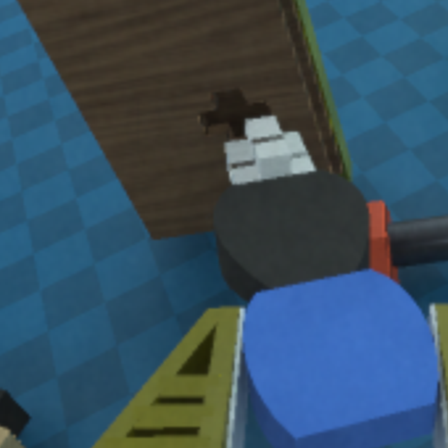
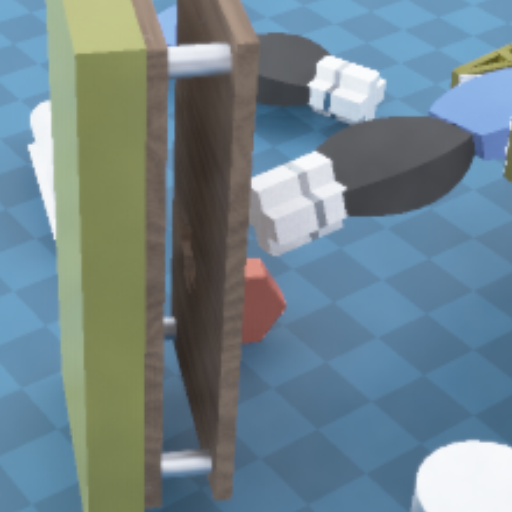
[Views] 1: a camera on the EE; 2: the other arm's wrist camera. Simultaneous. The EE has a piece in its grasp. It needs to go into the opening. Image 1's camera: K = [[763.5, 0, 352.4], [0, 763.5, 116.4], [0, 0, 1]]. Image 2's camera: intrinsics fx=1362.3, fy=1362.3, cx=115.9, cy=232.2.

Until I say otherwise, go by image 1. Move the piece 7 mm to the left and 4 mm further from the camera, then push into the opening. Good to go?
No. Swing the piece's back end 13° to the left and 15° further from the camera, pivoting on its tip. Turn it 12° anticlockwise, as seen from its back end. Then make that move, and push it straight in.
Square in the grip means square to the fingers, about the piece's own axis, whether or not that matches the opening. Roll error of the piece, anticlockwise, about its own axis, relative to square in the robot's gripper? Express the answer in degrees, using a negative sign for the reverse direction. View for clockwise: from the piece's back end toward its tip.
+1
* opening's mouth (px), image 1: (236, 119)
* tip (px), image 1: (262, 148)
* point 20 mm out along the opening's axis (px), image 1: (226, 180)
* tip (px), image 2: (258, 219)
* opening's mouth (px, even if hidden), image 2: (204, 250)
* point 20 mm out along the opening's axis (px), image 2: (302, 241)
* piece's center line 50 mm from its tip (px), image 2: (461, 132)
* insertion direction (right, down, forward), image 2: [-0.99, 0.09, -0.10]
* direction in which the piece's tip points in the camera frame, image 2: [-0.89, 0.37, -0.25]
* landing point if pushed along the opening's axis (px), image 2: (197, 225)
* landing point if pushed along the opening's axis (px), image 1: (266, 111)
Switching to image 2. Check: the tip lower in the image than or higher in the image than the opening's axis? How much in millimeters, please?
higher, 5 mm
